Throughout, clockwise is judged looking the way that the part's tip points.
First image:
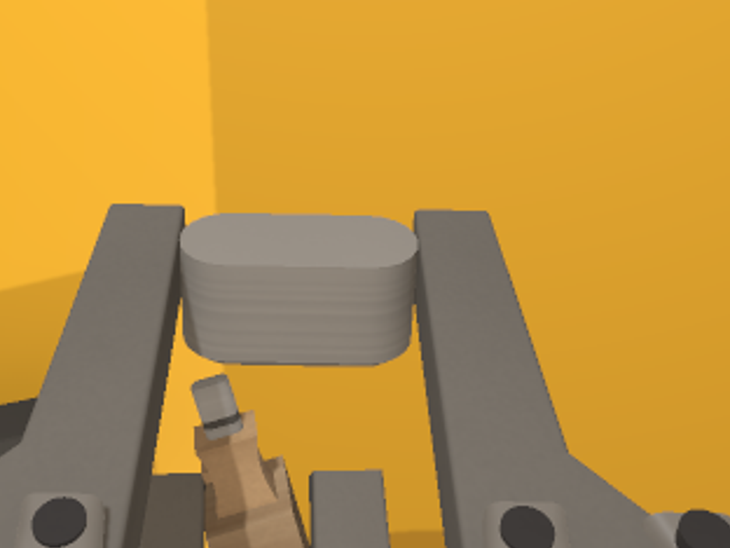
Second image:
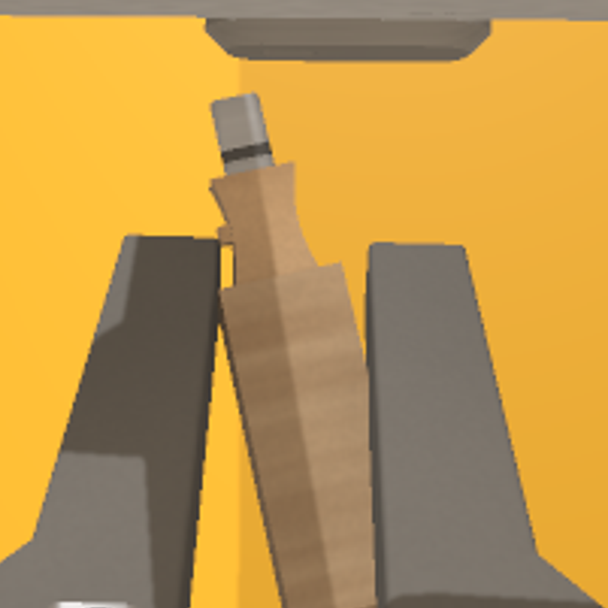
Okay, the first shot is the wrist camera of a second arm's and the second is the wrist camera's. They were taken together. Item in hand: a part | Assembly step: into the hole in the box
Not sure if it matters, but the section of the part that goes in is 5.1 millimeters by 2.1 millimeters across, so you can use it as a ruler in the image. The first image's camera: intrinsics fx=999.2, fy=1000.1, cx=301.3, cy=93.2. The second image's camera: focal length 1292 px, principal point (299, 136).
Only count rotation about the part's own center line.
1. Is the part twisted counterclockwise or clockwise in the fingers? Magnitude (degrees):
clockwise, 5°
